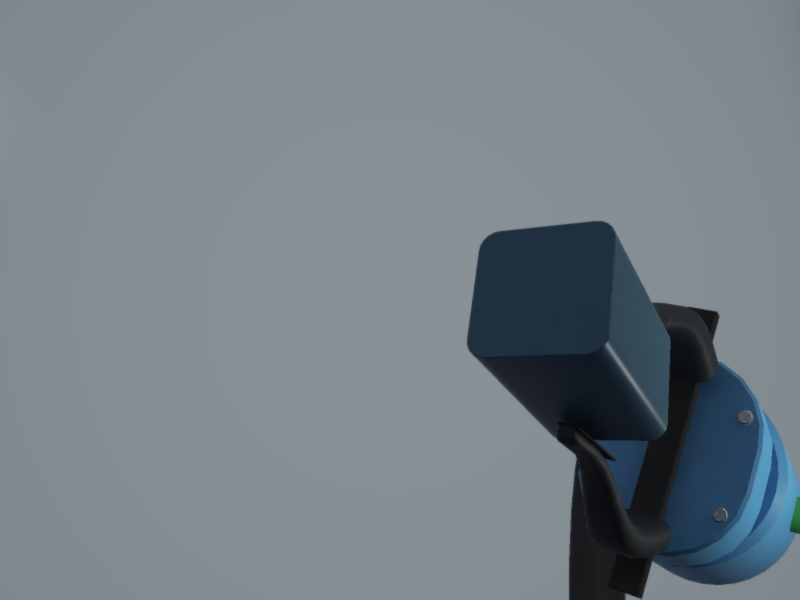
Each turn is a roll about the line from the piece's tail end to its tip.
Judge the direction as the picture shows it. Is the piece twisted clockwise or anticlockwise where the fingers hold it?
anticlockwise

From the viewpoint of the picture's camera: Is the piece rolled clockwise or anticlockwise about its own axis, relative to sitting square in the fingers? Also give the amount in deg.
14 deg anticlockwise

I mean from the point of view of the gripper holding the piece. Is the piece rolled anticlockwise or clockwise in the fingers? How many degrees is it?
14 deg clockwise

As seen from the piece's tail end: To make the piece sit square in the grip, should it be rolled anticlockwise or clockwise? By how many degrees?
14 deg anticlockwise
